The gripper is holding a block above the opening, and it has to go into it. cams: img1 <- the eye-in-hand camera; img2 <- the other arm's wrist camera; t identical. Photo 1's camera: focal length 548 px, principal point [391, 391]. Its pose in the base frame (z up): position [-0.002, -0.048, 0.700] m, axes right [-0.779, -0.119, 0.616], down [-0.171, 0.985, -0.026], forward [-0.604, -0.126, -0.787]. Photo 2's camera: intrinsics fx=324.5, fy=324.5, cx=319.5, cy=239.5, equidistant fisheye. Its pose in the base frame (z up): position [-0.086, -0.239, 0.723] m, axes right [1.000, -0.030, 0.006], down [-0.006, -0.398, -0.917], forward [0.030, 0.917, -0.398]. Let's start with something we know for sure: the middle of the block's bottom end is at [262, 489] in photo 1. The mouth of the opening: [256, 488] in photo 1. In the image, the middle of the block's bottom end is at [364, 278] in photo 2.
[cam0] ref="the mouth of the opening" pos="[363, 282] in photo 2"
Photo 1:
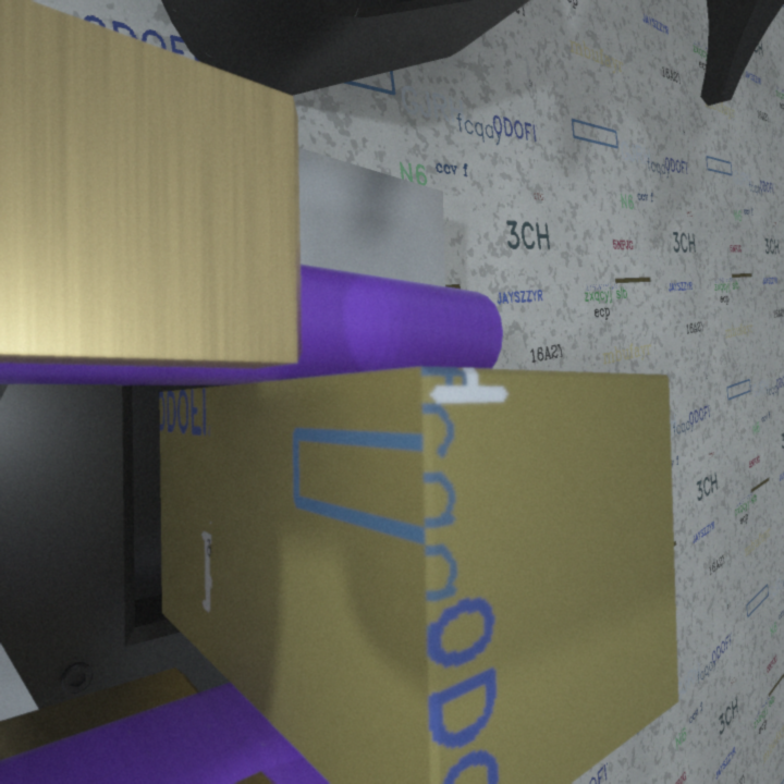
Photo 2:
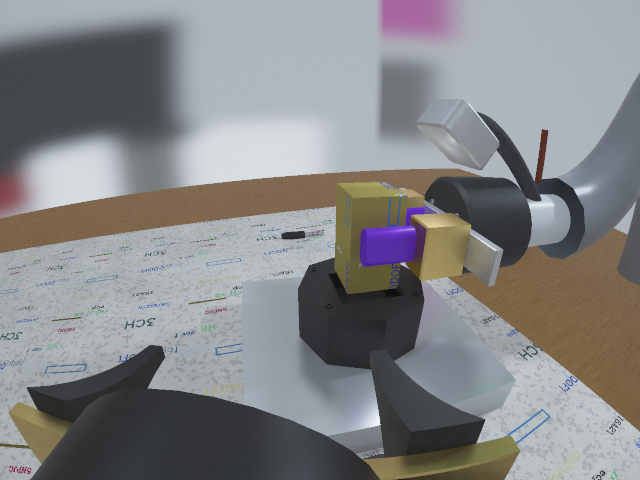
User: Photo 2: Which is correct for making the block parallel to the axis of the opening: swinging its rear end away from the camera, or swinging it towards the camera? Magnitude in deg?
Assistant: Away, 0.1 degrees
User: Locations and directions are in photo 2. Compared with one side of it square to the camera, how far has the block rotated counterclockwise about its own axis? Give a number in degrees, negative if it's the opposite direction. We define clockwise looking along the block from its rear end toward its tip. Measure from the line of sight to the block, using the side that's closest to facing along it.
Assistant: 21.2
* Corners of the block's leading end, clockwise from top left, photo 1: [161, 395], [340, 393], [344, 565], [164, 608]
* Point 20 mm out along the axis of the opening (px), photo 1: [308, 502]
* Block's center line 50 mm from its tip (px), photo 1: [454, 539]
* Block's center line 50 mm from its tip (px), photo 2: [369, 212]
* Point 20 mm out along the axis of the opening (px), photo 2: [365, 257]
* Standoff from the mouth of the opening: 3.2 mm
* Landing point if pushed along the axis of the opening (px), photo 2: [364, 282]
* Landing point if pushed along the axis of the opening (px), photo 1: [255, 487]
